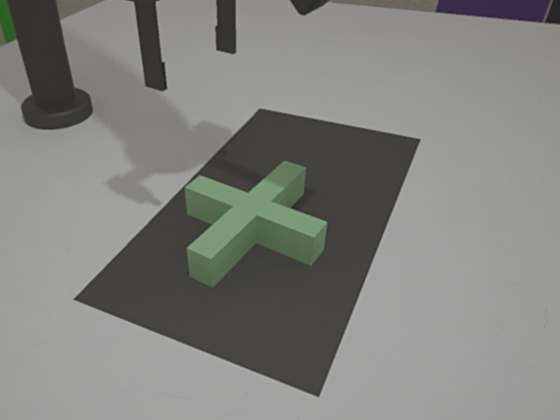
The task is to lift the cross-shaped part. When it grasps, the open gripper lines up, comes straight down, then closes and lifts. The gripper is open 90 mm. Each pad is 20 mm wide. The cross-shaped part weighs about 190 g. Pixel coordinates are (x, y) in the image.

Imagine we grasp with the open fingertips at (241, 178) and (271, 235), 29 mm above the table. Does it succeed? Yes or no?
Yes
